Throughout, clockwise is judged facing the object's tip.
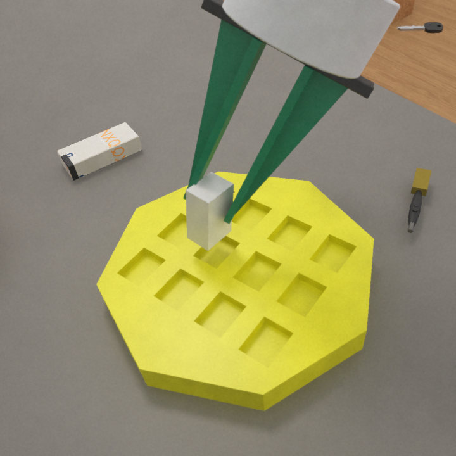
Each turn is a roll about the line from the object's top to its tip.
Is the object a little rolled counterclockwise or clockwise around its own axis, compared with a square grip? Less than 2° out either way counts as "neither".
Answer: counterclockwise
